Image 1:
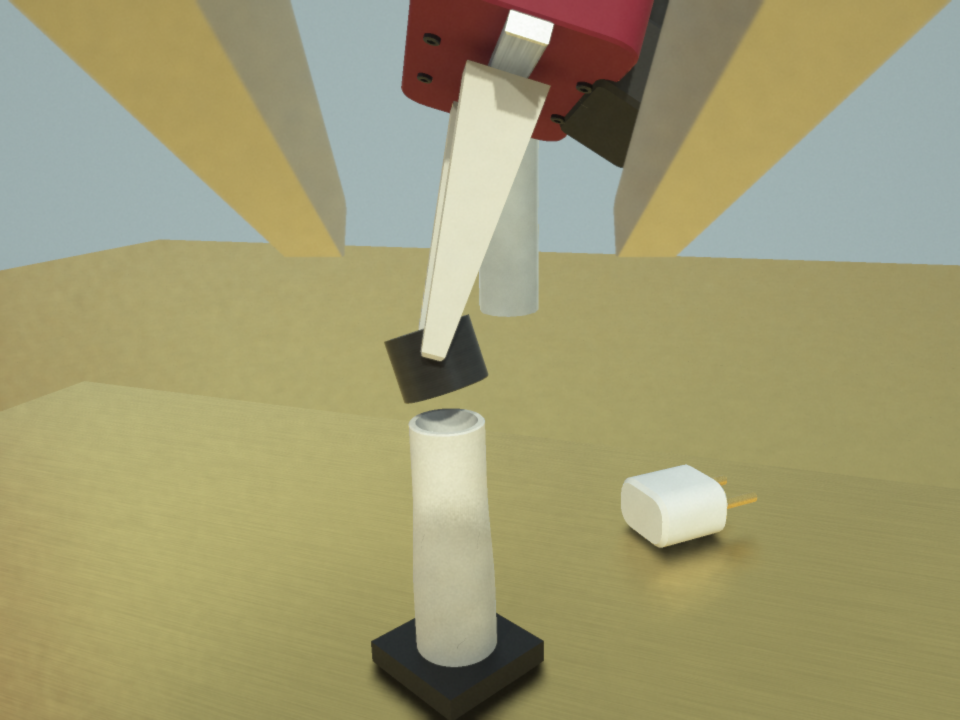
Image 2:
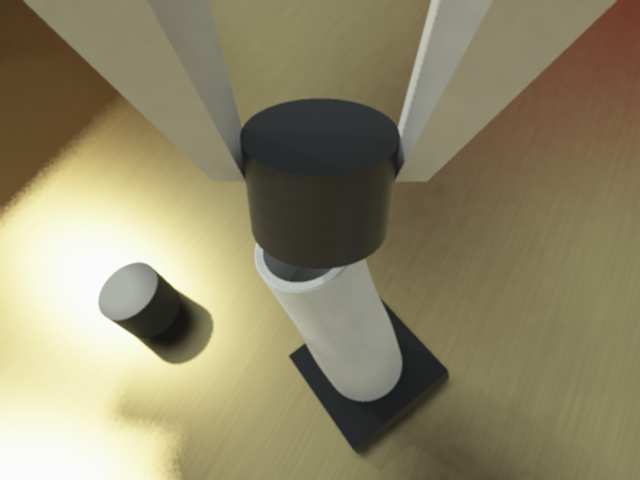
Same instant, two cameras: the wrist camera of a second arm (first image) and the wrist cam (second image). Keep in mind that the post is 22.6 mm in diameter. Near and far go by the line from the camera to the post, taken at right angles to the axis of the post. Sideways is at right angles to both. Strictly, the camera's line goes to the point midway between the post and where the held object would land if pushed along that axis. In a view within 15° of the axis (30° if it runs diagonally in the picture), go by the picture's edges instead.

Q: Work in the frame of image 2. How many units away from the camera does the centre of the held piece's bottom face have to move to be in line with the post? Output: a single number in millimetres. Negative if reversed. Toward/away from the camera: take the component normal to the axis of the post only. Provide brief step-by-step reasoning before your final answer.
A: Image 2: lower end at (319, 222), post at (304, 244)
Image 1: lower end at (446, 389), post at (446, 420)
Let g be the gap along the axis, d the offset away from image 2's camera, and s the offset to the right in image 2
s ≈ 4.8 mm
In image 2 it looks 2.4 mm out along the axis: 0.6 g + 0.8 d - 0.03 s = 2.4
In image 1 it looks 9.4 mm out along the axis: 0.94 g - 0.15 d + 0.32 s = 9.4
Solving: g = 7.9 mm, d = -2.8 mm
So: 2.8

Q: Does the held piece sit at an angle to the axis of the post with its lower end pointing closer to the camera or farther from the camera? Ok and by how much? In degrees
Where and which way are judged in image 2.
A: closer, 9°

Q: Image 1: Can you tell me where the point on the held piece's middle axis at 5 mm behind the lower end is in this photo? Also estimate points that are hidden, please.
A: (441, 373)

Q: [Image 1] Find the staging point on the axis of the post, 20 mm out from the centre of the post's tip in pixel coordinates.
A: (443, 355)

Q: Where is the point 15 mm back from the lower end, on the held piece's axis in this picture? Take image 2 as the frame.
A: (319, 154)

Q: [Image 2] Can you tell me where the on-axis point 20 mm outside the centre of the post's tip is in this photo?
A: (273, 183)

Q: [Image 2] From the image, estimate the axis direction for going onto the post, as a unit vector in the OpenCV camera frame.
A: [0.25, 0.55, 0.80]

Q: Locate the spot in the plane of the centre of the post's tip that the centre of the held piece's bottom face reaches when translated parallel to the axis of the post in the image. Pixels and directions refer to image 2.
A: (329, 244)

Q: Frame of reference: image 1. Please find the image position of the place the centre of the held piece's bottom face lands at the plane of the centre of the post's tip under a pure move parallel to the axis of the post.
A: (447, 414)
